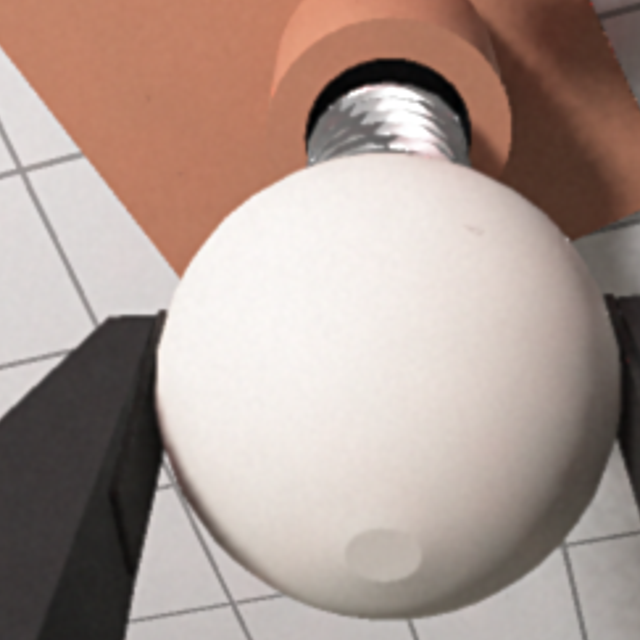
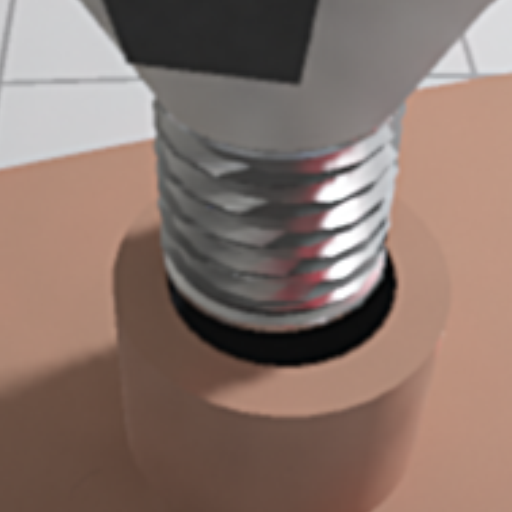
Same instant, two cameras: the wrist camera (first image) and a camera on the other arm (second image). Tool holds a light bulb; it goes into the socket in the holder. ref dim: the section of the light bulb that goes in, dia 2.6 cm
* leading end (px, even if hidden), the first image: (387, 155)
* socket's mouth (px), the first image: (387, 138)
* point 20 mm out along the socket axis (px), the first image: (391, 196)
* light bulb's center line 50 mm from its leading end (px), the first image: (385, 344)
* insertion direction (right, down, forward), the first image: [0.04, -0.56, 0.83]
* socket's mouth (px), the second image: (282, 275)
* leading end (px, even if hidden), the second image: (273, 251)
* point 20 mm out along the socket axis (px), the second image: (291, 147)
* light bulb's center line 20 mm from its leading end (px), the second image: (277, 113)
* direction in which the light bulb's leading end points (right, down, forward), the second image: [0.02, 0.70, 0.72]
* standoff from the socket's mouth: 0.004 m
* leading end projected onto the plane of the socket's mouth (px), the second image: (272, 273)
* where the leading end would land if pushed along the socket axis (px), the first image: (387, 145)
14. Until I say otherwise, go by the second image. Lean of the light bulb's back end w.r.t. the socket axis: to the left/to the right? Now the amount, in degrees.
left, 1°
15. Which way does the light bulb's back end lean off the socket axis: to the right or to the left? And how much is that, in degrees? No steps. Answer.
left, 1°
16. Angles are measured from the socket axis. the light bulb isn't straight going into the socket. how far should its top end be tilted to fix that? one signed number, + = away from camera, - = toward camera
-2°
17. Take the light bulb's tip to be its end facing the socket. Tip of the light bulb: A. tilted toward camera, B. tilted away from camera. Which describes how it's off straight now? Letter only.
A
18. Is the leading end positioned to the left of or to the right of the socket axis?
left
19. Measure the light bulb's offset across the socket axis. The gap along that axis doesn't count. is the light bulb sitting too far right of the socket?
no
